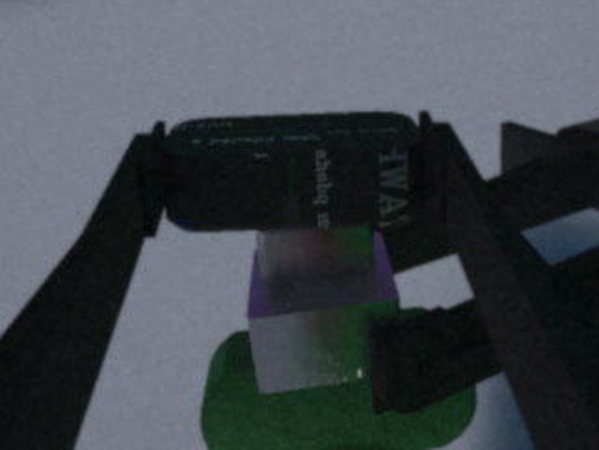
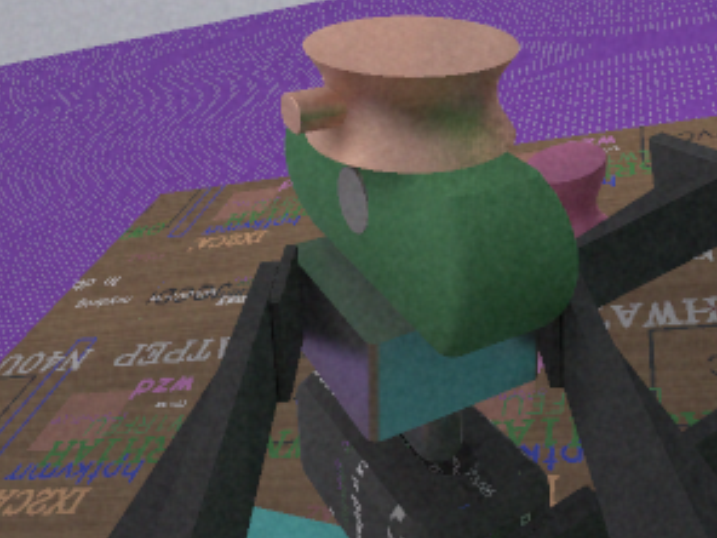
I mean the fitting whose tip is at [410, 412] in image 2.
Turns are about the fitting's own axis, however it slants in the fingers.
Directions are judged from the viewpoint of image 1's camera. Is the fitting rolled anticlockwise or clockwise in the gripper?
clockwise
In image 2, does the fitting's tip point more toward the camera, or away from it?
away
